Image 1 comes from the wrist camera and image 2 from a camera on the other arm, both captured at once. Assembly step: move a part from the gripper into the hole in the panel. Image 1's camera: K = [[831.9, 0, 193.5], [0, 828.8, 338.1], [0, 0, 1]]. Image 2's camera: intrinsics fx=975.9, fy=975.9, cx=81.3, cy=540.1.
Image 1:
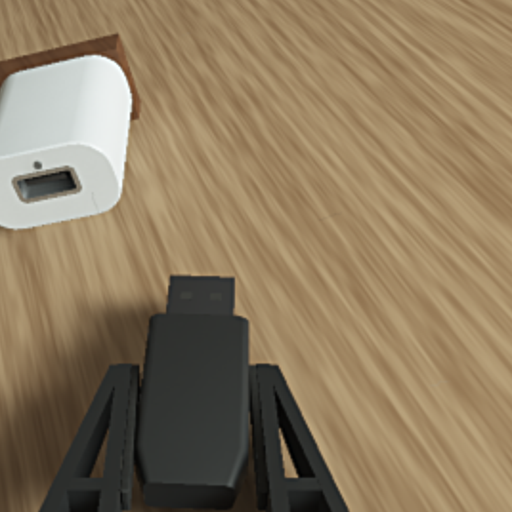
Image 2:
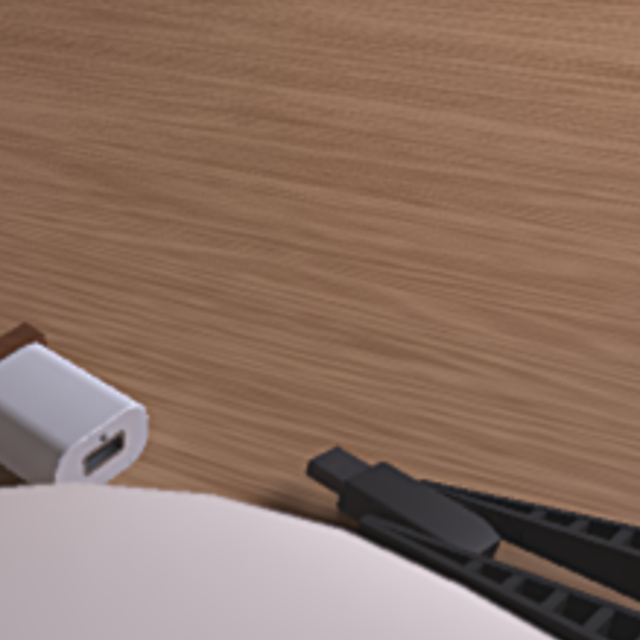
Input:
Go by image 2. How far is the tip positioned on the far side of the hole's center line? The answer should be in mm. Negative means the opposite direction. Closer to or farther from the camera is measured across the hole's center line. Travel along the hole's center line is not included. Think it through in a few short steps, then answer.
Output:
Image 2: tip at x=320, y=459, hole at x=104, y=453
Image 1: tip at x=202, y=284, hole at x=46, y=184
Let g be the gap along the axis, d the offset away from image 2's camera, and s the offset downward in image 2
s ≈ -26.8 mm
In image 2 it looks 46.3 mm out along the axis: 0.83 g + 0.56 d + 0.04 s = 46.3
In image 1 it looks 31.3 mm across the axis (right is positive): 0.94 d - 0.35 s = 31.3
Solving: g = 41.3 mm, d = 23.3 mm
So: 23.3
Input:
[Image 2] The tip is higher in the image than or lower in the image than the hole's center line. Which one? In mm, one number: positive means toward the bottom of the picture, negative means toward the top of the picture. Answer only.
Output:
-26.8
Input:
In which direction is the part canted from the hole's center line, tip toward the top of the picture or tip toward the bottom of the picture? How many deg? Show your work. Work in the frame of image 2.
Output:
Tip at x=320, y=459
30 mm back along its center line: x=421, y=521
If it were straight, that would be at x=425, y=518
The difference has a component of 4.5 px toward the bottom of the picture
At about 4.36 px/mm, that's 4.5 / 4.36 = 1.0 mm
Its tail end leans asin(1.0 / 30) = 2° that way, so its tip points toward the top of the picture
So: Up, 2°
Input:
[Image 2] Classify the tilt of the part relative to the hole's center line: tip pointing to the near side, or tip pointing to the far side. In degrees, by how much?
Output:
Far side, 2°
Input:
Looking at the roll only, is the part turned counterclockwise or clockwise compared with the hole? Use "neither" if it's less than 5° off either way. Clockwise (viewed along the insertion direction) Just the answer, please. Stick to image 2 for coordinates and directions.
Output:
Clockwise
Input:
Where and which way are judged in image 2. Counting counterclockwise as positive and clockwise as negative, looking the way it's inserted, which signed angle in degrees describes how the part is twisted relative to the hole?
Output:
-14°
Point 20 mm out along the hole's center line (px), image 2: x=161, y=490
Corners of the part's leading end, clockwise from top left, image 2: x=308, y=459, x=337, y=445, x=333, y=459, x=303, y=474
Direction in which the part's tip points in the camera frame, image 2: [-0.65, -0.53, 0.55]
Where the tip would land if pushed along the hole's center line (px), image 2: x=198, y=390
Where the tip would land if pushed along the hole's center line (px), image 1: x=202, y=159
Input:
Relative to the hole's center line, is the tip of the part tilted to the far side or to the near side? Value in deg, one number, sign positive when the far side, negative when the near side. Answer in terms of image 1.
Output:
-1
